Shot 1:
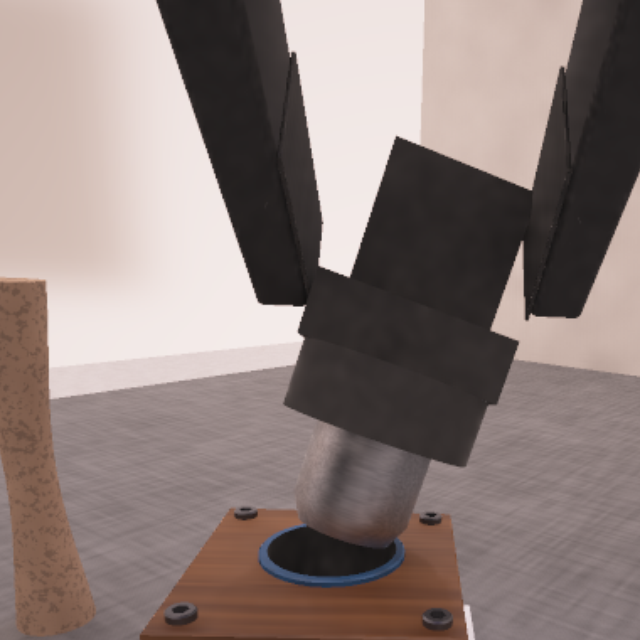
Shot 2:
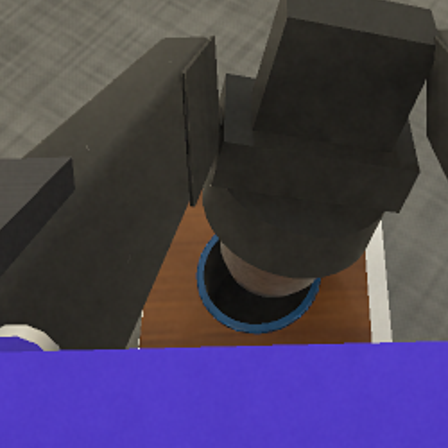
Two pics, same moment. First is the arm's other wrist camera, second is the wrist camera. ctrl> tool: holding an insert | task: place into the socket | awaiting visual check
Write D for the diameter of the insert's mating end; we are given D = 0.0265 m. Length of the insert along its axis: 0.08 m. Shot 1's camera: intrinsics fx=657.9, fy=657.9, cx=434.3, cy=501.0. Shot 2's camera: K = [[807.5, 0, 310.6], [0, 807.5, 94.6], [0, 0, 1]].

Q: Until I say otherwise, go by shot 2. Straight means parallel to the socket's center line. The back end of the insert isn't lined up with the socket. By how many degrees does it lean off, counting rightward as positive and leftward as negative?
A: +19°
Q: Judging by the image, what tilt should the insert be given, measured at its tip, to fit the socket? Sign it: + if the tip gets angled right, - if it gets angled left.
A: 19°
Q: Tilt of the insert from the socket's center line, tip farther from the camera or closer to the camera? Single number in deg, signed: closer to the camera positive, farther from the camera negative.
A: 10
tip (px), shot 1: [343, 530]
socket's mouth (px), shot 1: [332, 547]
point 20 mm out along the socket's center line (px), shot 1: [331, 463]
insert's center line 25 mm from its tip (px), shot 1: [379, 424]
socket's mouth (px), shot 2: [258, 270]
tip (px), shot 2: [267, 262]
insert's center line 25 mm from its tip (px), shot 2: [291, 198]
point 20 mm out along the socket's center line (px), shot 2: [252, 235]
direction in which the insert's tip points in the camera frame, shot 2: [-0.27, 0.74, 0.62]
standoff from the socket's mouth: 4.2 mm
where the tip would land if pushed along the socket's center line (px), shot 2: [268, 269]
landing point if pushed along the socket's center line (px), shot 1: [343, 547]
